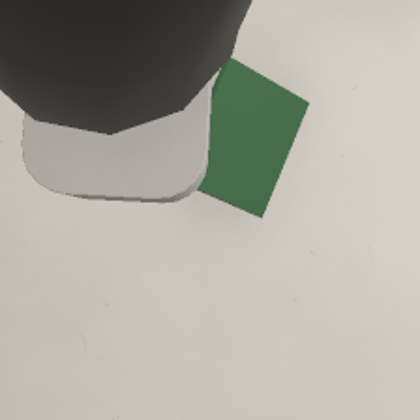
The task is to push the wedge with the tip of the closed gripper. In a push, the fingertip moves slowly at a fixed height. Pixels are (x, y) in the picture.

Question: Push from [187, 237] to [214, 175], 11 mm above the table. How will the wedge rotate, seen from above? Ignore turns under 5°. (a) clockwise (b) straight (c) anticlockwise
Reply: b
